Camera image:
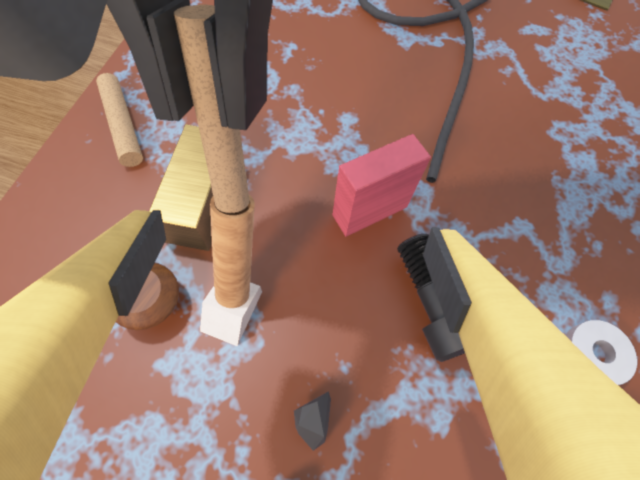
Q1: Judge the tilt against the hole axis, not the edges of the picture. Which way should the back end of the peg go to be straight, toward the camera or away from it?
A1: Toward the camera, by 3°.
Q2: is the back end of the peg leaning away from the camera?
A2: yes
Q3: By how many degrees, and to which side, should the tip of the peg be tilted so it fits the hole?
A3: 8° to the left
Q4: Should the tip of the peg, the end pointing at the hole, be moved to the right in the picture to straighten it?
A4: No
